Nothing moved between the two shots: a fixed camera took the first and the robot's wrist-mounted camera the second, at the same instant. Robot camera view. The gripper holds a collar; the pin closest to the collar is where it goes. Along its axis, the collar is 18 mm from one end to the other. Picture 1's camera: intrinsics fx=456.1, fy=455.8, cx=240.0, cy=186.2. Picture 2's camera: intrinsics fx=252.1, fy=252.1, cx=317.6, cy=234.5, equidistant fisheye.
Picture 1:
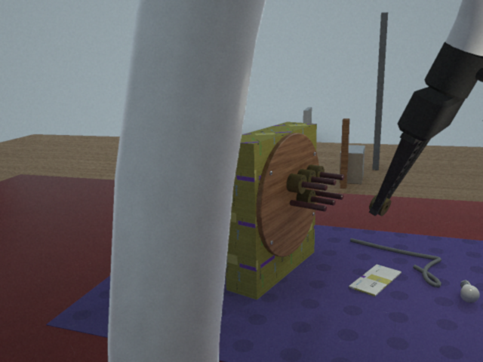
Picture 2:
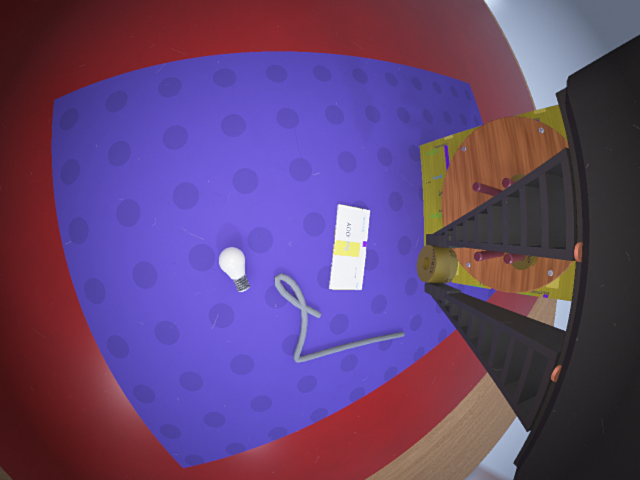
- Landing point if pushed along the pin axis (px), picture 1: (343, 196)
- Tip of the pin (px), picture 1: (342, 197)
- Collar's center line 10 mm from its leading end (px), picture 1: (380, 205)
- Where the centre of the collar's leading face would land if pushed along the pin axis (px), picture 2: (476, 260)
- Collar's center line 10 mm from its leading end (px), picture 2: (435, 264)
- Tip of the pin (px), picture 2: (477, 256)
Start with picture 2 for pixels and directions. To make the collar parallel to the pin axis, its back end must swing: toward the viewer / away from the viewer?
Toward
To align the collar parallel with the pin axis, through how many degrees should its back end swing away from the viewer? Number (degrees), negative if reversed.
-16
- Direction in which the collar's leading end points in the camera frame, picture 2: [0.98, 0.14, 0.12]
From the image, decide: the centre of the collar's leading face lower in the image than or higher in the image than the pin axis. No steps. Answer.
Lower
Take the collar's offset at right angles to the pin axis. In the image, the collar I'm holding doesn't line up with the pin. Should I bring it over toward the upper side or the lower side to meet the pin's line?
upper
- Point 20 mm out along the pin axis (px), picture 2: (464, 258)
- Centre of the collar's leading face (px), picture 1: (374, 201)
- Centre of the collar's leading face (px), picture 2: (447, 265)
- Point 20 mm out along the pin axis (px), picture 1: (356, 199)
